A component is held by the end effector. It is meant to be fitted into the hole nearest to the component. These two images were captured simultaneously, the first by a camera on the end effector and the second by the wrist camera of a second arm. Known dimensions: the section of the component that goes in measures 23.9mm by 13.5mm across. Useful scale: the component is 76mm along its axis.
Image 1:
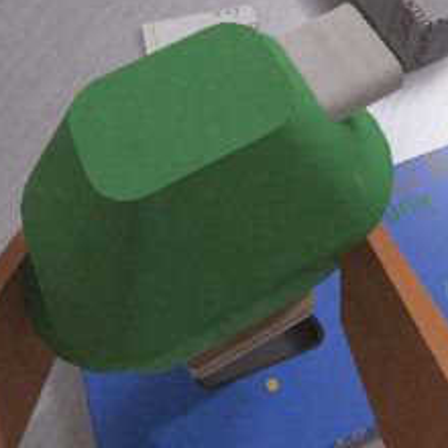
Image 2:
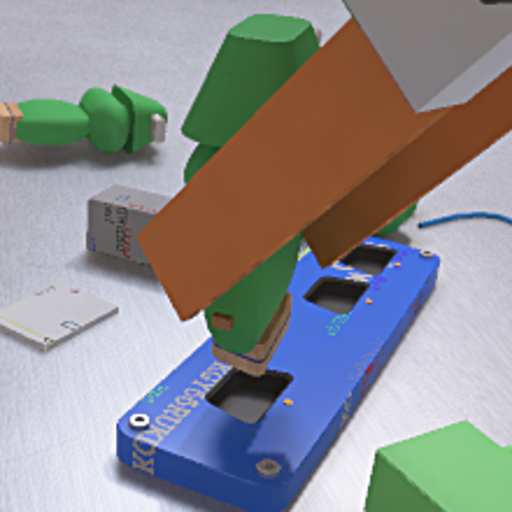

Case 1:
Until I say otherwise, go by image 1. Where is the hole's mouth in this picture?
[250, 325]

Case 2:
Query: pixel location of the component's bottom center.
[239, 309]

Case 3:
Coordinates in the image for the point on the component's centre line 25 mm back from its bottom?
[227, 267]

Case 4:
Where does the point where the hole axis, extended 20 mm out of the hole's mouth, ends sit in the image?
[254, 293]

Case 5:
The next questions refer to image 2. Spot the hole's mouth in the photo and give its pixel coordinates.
[248, 390]

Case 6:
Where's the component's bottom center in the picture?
[249, 344]

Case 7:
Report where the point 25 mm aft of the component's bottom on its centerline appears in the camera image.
[256, 252]

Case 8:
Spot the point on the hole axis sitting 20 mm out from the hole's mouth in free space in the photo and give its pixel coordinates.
[256, 318]

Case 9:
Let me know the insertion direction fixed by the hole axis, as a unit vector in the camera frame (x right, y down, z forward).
[-0.09, 0.92, 0.38]

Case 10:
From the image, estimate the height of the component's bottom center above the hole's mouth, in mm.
14

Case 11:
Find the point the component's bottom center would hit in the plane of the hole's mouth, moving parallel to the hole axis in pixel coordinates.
[244, 395]

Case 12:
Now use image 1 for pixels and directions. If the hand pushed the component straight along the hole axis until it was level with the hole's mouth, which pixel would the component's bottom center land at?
[238, 331]

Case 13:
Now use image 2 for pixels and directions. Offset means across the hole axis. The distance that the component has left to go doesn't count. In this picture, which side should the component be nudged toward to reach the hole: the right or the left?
It should be nudged toward the right.

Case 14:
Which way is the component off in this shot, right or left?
It's off to the left.

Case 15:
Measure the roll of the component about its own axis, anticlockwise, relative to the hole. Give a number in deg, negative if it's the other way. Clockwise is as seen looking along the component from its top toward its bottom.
6

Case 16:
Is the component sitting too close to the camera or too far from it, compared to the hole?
Too close

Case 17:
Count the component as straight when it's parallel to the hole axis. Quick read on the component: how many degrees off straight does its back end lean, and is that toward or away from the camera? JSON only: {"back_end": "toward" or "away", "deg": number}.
{"back_end": "toward", "deg": 6}

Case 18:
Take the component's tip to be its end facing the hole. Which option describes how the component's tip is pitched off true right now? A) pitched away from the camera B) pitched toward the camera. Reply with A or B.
A

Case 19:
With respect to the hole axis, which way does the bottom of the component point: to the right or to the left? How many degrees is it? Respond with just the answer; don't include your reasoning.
2° right

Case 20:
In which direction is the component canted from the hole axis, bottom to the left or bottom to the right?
Right

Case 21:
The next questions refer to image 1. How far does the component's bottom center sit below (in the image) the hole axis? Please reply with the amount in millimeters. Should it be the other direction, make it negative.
1

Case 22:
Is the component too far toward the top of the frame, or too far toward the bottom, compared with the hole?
Too far toward the bottom
